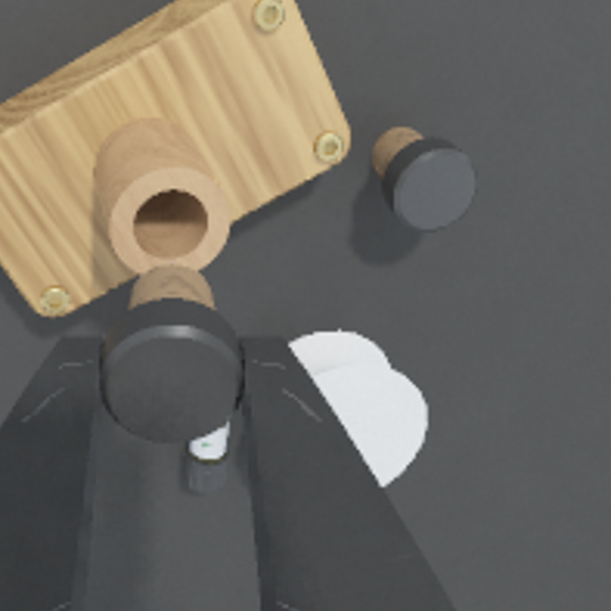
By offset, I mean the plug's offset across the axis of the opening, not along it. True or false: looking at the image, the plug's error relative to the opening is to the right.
False

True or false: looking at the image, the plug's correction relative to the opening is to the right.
True

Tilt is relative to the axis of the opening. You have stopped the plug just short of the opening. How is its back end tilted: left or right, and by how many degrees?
Left, 10°

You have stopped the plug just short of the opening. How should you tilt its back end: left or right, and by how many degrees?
Right, 10°

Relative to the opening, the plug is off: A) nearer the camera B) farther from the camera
A
